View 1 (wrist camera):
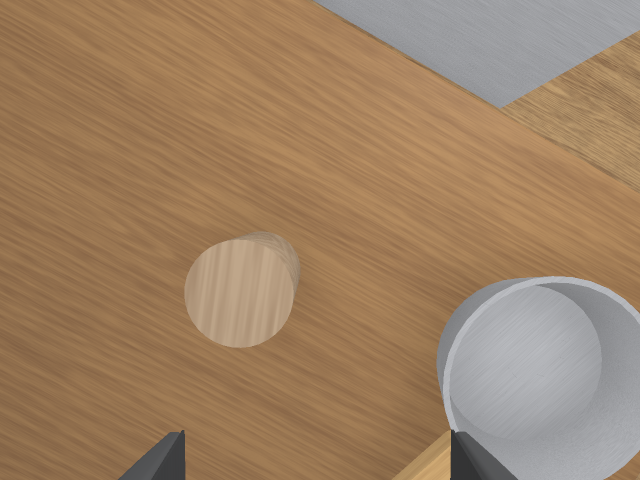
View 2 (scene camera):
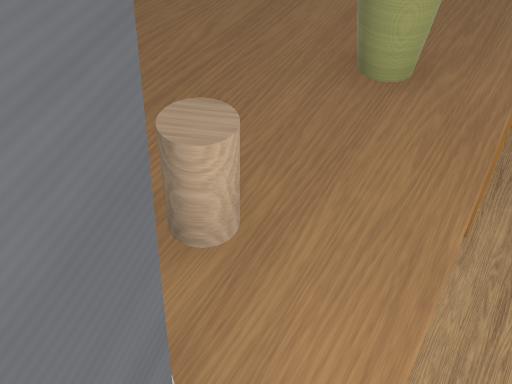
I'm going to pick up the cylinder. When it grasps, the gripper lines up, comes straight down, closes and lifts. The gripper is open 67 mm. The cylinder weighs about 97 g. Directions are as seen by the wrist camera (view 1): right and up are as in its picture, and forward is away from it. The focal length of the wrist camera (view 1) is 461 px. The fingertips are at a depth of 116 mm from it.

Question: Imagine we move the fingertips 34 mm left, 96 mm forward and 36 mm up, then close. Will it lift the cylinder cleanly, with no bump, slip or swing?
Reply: Yes

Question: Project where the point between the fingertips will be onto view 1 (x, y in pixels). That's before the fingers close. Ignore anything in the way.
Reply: (244, 283)
